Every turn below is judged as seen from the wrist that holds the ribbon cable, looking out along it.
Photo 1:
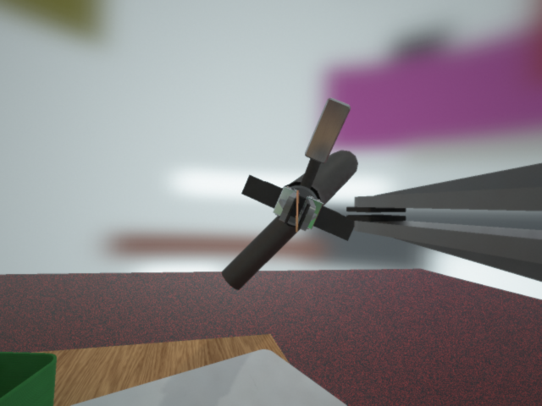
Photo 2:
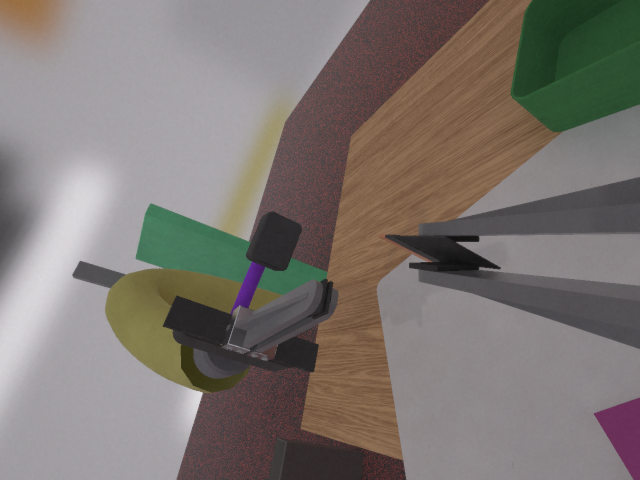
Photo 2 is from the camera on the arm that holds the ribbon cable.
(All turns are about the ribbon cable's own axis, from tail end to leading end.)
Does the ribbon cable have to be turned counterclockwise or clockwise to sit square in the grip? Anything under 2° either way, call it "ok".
counterclockwise
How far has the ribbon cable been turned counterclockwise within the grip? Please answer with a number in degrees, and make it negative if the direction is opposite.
-23
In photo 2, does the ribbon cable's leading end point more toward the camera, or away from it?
away
